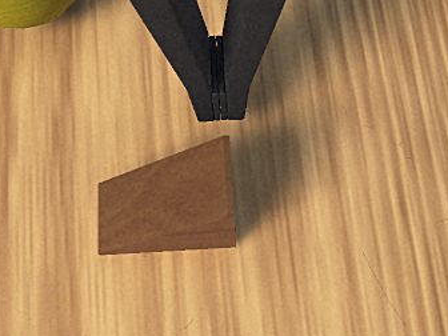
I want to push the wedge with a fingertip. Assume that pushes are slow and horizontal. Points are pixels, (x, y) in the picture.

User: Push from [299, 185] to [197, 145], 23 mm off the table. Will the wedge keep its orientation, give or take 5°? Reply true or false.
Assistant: false
